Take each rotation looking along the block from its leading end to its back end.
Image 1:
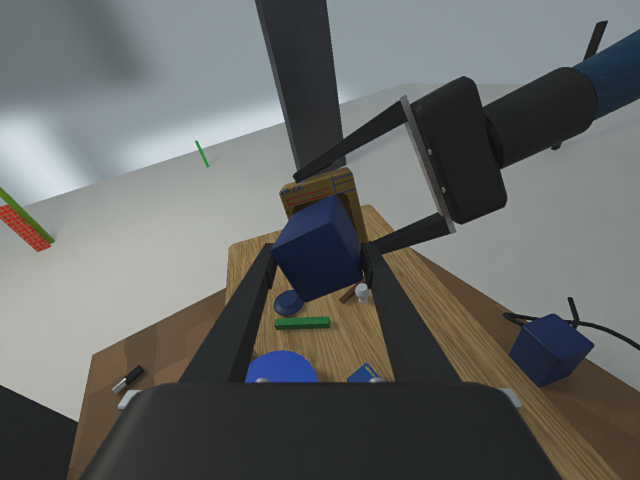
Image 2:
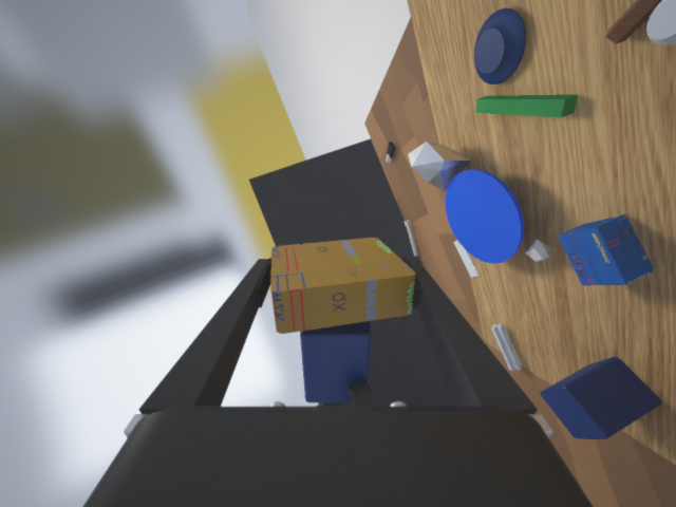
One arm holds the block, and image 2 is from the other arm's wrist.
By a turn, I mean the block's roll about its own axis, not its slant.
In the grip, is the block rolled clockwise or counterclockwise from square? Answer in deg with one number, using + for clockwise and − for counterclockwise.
28

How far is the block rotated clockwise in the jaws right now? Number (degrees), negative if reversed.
28
